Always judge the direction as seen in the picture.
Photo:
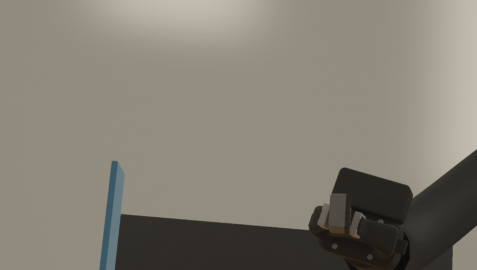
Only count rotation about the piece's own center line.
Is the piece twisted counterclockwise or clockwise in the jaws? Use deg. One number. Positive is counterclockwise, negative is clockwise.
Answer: +14.6

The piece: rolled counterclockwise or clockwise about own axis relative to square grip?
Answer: Counterclockwise
